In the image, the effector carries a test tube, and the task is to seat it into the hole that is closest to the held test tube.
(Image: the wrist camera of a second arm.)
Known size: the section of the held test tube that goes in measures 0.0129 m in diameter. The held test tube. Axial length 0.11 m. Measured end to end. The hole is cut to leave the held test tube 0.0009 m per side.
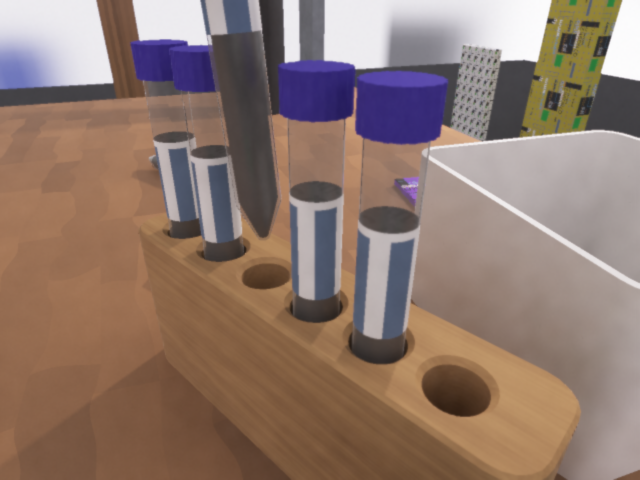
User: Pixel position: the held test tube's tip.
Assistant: (264, 238)
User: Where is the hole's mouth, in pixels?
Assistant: (265, 272)
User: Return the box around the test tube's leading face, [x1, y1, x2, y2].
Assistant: [258, 235, 269, 240]
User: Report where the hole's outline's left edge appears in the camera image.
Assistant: (240, 273)
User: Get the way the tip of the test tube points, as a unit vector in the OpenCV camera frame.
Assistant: [0.07, 0.88, 0.47]
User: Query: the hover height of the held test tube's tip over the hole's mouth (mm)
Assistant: 12 mm
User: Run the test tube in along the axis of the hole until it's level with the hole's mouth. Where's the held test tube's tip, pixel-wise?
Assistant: (266, 271)
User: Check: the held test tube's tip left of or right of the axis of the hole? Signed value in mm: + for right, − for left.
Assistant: 0
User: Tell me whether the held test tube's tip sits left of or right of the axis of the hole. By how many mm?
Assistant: 0 mm
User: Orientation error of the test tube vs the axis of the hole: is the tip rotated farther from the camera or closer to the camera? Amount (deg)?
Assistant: closer, 2°
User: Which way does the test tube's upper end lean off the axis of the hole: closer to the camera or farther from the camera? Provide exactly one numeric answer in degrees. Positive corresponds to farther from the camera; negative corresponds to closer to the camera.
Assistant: 2
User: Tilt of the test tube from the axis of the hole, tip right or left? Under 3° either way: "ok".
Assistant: right
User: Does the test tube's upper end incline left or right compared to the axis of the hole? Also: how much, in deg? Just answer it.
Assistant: left, 4°
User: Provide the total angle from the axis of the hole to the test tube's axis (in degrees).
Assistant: 4°
